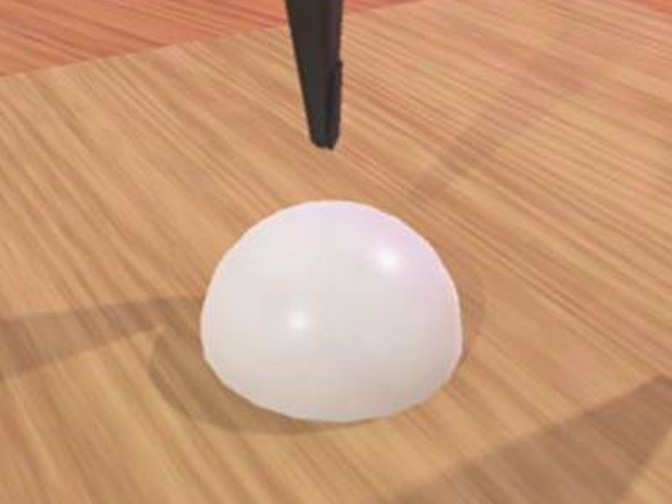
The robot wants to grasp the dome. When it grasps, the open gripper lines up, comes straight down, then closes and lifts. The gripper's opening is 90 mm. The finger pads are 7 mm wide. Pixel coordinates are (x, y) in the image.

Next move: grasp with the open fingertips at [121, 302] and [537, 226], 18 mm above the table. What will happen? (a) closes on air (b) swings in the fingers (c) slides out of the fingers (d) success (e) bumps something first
c
